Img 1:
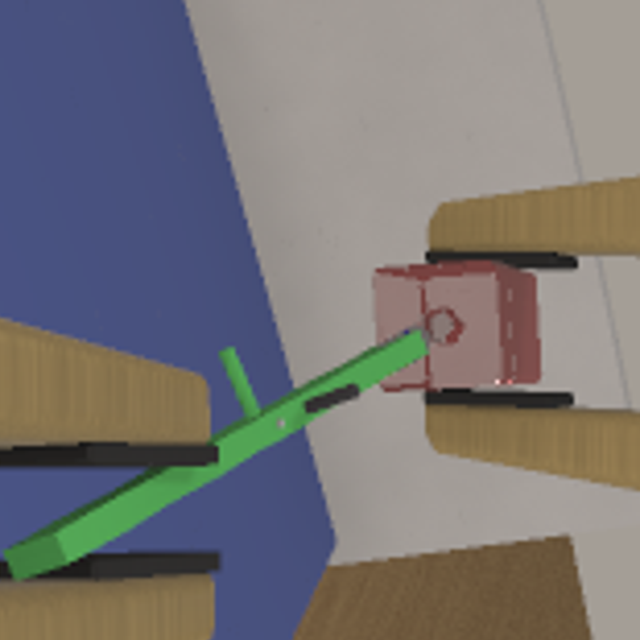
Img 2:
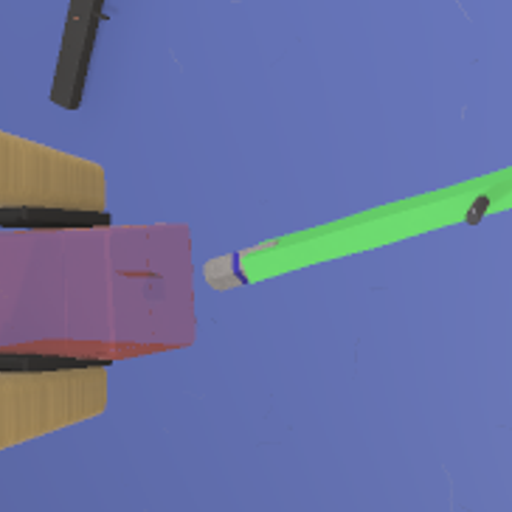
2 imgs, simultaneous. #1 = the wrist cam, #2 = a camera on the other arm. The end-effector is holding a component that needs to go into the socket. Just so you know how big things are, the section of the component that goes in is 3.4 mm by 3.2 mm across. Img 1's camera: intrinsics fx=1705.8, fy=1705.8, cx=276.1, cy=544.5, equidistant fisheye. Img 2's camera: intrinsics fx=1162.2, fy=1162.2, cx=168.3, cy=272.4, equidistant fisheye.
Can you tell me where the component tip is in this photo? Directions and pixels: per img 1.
[421, 338]
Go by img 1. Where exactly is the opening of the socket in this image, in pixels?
[435, 326]
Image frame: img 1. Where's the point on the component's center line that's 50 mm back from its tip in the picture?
[158, 486]
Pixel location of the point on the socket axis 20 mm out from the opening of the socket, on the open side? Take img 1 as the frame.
[384, 321]
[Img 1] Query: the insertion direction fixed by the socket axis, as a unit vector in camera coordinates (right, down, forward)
[0.33, -0.10, 0.94]
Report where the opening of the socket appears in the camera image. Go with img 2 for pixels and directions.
[154, 289]
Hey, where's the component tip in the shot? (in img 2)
[210, 275]
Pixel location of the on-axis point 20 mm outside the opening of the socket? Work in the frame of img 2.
[312, 290]
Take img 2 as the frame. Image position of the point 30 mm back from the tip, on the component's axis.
[490, 193]
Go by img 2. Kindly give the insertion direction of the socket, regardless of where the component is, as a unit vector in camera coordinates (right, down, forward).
[-0.76, 0.01, 0.65]
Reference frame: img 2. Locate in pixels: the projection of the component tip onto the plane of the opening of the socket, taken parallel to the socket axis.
[151, 276]
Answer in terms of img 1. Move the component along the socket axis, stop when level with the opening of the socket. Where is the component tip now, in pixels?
[439, 339]
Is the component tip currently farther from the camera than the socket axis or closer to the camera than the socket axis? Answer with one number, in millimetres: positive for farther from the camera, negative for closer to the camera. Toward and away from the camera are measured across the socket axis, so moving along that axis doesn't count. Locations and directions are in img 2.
-0.5
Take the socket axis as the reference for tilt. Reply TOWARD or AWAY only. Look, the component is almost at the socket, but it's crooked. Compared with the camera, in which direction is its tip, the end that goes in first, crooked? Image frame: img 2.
TOWARD
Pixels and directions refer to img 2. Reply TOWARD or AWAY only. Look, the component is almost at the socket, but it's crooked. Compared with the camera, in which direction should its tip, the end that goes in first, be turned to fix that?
AWAY
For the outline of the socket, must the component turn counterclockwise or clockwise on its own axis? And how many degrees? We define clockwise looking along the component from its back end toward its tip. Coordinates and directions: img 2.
Unclear from this view: probably between 29° clockwise and 3° counterclockwise. A closer look or another angle would help.
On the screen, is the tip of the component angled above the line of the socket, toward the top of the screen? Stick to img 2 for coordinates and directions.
No
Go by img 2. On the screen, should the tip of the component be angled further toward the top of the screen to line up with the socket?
Yes
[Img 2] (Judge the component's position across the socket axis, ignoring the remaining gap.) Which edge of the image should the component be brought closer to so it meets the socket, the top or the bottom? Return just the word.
bottom
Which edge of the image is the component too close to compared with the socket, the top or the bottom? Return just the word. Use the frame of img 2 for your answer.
top
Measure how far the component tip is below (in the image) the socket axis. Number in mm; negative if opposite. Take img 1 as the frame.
1.4
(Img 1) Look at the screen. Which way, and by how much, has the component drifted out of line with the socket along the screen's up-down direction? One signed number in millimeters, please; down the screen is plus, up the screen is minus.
+1.4 mm
